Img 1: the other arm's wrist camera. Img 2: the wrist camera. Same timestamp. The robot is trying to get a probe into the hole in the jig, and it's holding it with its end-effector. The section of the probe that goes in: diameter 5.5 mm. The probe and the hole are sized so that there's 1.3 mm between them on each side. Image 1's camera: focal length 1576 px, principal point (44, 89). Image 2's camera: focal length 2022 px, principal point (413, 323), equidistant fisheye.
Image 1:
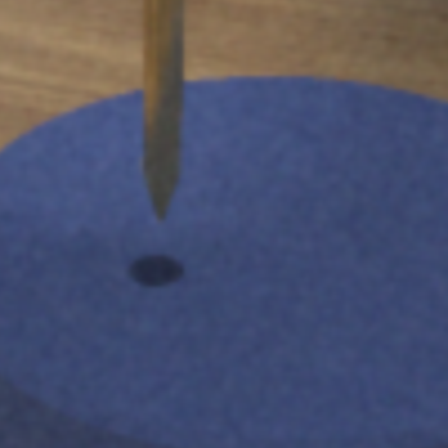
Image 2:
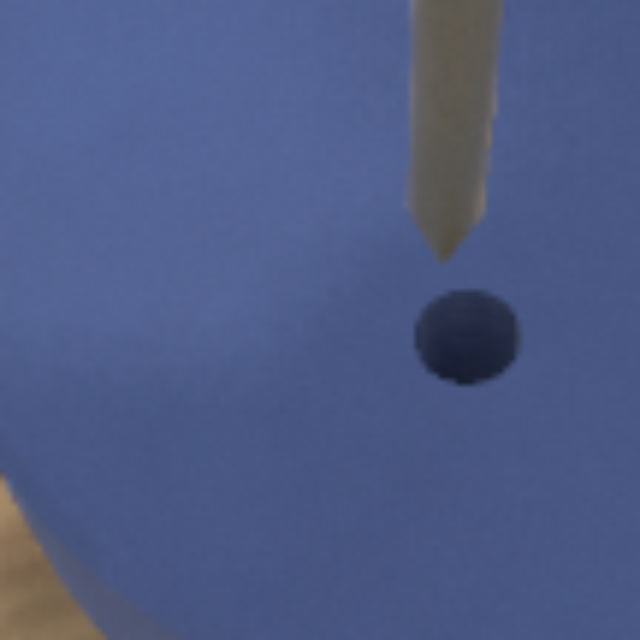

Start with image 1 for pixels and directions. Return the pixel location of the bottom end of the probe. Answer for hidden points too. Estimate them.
(160, 221)
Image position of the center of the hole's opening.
(155, 270)
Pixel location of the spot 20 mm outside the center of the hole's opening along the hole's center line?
(152, 147)
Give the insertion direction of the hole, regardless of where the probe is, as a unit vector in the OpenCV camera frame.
[0.05, 0.89, 0.45]
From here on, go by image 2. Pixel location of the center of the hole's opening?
(467, 336)
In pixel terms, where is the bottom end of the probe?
(442, 258)
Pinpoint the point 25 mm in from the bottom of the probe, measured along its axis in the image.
(454, 65)
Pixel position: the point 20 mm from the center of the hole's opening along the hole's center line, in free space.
(464, 198)
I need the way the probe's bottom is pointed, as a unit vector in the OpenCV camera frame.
[-0.02, 0.45, 0.89]
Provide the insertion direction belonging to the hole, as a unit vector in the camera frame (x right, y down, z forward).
[0.03, 0.46, 0.89]
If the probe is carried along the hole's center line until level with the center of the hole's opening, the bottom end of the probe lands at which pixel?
(443, 296)
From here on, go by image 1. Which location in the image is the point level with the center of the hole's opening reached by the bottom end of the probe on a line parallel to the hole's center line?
(161, 256)
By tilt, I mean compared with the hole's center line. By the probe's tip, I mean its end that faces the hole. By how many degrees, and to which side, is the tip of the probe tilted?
2.0° to the left
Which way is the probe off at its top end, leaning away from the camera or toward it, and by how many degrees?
Toward the camera, 2.3°
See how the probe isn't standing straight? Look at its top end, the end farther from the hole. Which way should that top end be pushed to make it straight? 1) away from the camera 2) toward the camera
1
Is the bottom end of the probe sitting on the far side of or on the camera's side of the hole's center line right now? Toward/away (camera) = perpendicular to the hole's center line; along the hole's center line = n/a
Far side
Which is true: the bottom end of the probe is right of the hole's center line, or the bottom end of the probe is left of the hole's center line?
Right
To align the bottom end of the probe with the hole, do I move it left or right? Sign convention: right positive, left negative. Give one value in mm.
-0.9
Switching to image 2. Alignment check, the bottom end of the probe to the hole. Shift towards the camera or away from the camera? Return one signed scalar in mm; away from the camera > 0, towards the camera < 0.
-3.5
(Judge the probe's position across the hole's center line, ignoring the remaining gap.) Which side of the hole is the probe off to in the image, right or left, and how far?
Left, 1.7 mm
